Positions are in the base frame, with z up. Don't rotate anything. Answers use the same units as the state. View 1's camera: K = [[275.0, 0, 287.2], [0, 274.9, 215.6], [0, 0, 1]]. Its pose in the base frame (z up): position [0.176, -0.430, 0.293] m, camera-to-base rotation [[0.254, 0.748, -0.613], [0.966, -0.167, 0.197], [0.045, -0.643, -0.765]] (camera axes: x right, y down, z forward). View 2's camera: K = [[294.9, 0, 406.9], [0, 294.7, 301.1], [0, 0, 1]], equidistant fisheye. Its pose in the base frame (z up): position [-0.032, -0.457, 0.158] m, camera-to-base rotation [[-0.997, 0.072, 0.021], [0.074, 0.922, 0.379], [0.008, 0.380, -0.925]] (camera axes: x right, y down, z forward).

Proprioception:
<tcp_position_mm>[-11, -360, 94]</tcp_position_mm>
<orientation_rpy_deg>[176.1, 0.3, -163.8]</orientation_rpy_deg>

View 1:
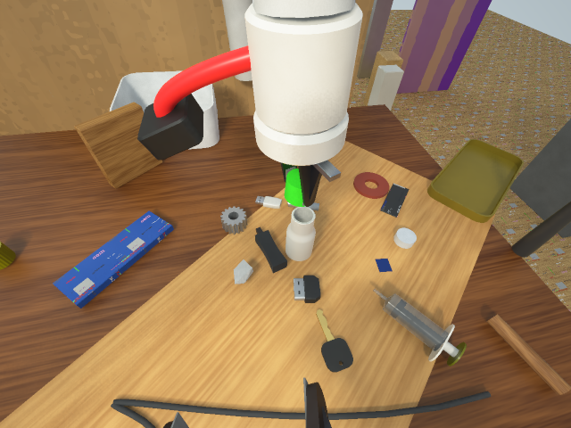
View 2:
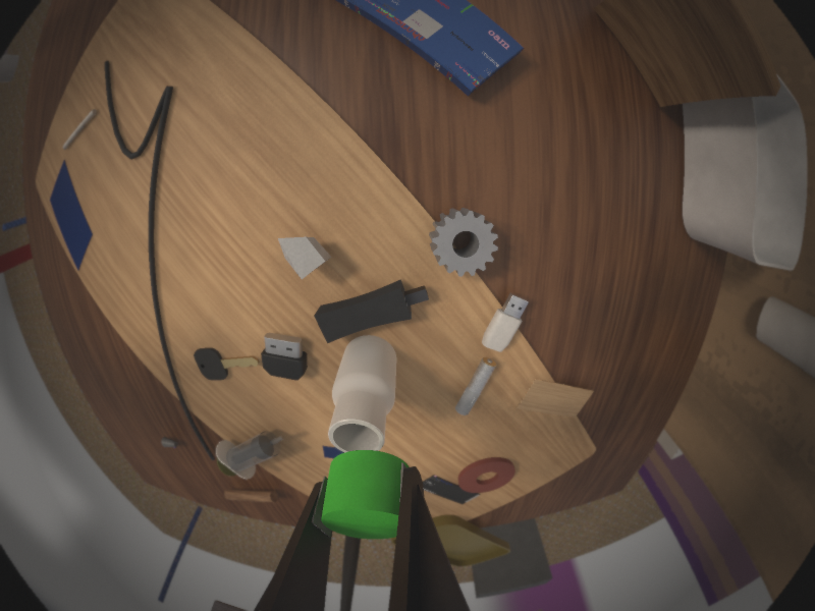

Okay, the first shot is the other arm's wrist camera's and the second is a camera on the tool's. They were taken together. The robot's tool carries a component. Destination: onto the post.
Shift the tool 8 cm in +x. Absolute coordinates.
[69, -360, 94]

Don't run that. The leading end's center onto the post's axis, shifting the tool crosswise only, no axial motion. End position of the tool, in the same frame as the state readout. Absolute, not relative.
[-2, -356, 94]
